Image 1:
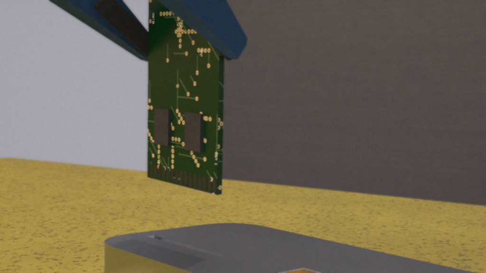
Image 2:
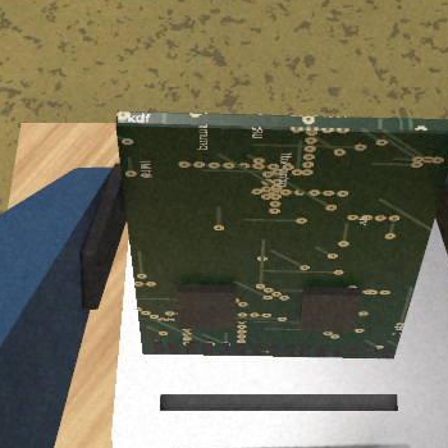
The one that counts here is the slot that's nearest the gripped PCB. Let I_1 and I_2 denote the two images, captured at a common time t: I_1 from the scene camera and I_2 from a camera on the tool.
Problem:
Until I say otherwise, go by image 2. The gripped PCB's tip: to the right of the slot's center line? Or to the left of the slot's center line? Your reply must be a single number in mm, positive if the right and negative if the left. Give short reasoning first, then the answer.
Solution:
Leading end at [268, 351], slot at [278, 402]
Gap along the axis ≈ 15.6 mm
Pushed straight in, it lands at [269, 402]
Its miss has a component of 9.1 px to the left
Scale that way ≈ 7.47 px/mm
Offset = 9.1 / 7.47 = 1.2 mm
Answer: -1.2
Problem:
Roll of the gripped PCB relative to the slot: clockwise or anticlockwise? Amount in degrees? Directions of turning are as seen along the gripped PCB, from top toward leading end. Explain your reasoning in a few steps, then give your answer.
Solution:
Across its leading end, its midline runs from [142, 348] to [393, 353]
Matched to the slot, that would run from [142, 348] to [393, 353]
So it's rolled about 0°
Answer: 0°
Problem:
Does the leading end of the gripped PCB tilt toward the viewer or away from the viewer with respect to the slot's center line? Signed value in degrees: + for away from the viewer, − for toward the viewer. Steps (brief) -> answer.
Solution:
If it were straight, the gripped PCB would be seen about 25° from end-on
It's seen about 23° from end-on
Its top leans 25 - 23 = 2° toward the viewer, so its leading end points away from the viewer
Answer: 2
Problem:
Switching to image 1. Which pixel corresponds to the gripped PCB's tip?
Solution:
[182, 185]
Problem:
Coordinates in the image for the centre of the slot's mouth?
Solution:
[184, 245]
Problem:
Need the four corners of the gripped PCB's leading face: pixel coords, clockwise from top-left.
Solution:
[147, 177], [152, 176], [221, 194], [216, 195]
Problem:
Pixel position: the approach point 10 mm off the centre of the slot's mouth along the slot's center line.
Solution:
[184, 207]
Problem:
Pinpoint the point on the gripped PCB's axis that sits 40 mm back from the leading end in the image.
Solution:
[184, 31]
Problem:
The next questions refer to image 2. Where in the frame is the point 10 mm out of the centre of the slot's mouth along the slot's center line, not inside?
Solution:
[278, 370]
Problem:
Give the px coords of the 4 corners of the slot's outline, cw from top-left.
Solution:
[160, 394], [397, 394], [398, 410], [159, 410]
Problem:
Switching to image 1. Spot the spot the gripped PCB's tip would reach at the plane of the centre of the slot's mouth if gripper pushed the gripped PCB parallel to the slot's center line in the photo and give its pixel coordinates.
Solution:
[181, 244]
